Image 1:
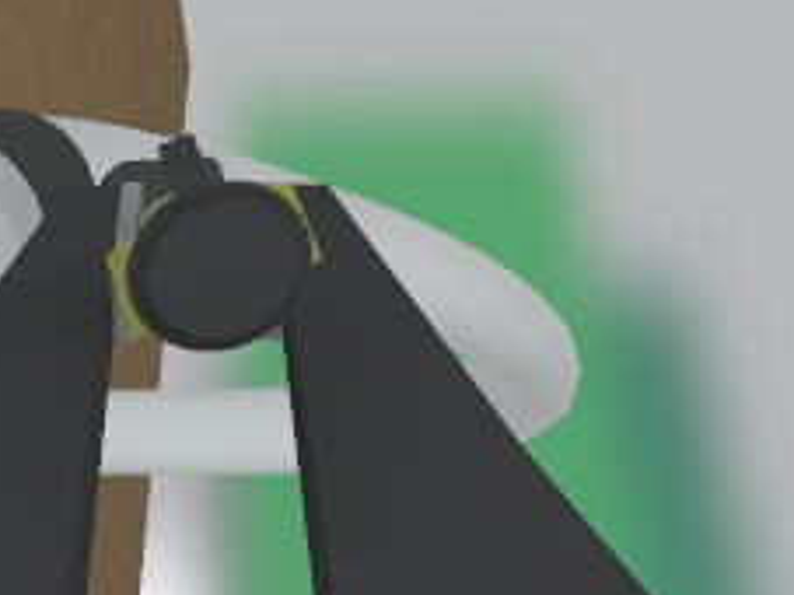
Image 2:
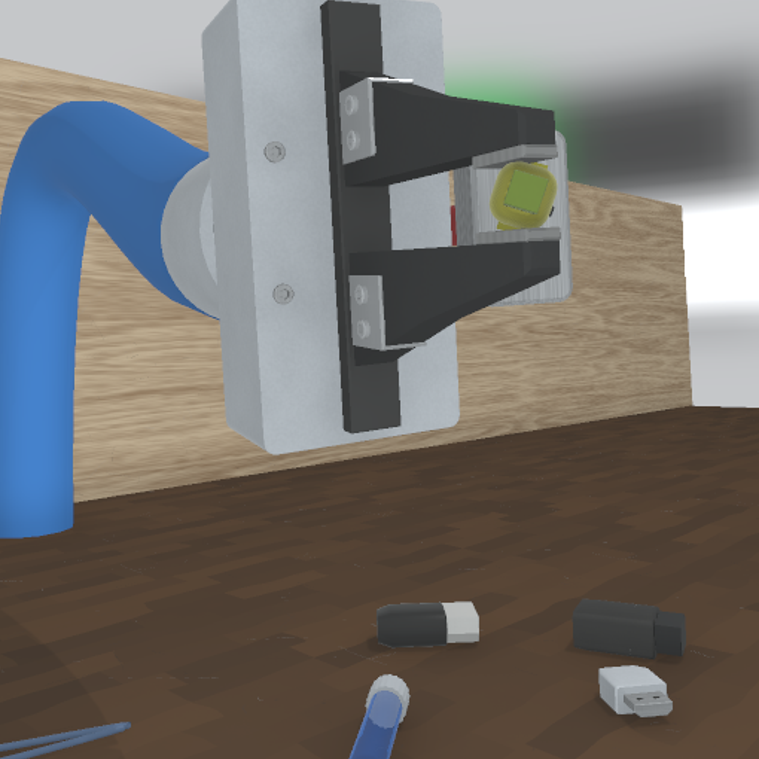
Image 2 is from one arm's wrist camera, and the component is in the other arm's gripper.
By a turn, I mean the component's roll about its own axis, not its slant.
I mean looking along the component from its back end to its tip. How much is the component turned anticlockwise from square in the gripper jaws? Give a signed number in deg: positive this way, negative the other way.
21
